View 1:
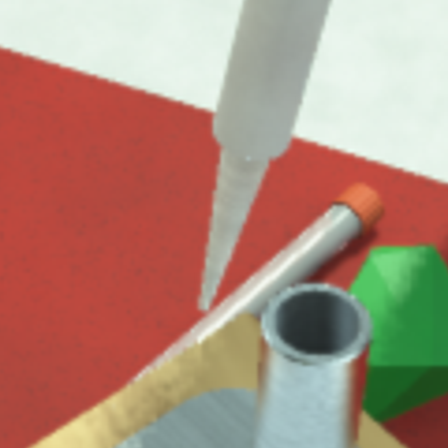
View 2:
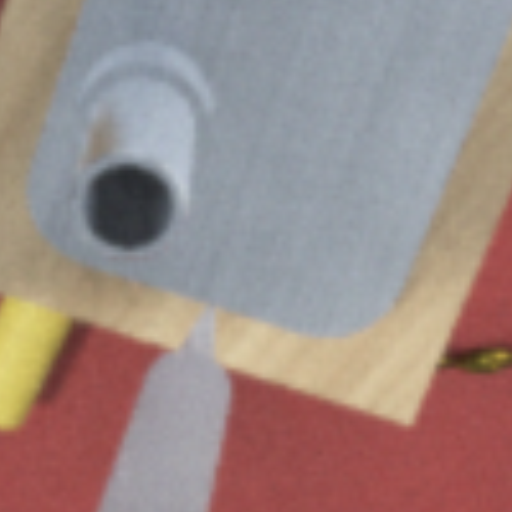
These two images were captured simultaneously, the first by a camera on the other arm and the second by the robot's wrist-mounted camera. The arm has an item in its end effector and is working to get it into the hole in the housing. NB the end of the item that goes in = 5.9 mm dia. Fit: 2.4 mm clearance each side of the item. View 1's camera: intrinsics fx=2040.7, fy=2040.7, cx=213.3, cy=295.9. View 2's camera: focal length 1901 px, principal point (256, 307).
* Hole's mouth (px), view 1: (317, 322)
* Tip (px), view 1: (204, 307)
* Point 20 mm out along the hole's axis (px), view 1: (329, 208)
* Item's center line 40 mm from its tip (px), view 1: (269, 65)
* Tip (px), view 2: (209, 311)
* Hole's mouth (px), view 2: (128, 207)
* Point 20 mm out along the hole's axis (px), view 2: (116, 271)
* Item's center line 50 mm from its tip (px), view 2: (168, 457)
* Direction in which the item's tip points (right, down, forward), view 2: [0.05, -0.26, 0.96]
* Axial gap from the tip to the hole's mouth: 6 mm
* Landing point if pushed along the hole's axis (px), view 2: (210, 292)
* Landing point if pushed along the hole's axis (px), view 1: (202, 338)
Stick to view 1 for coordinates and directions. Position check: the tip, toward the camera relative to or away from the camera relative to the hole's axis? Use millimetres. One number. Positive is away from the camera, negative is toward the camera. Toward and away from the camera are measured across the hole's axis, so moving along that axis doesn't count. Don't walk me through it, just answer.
-4
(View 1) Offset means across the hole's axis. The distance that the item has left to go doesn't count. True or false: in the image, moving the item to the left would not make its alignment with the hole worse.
False
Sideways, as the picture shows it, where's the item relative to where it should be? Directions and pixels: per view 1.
Too far left
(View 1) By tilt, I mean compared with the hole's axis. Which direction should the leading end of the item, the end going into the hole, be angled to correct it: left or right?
right
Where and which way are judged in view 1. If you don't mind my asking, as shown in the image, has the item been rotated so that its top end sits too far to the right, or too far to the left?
Its top end sits 8° too far to the right.
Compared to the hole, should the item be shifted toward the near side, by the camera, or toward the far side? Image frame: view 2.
Toward the near side, 10 mm.
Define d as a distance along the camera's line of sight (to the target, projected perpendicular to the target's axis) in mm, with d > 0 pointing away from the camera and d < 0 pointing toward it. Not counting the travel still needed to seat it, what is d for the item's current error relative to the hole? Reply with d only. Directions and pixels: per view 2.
10
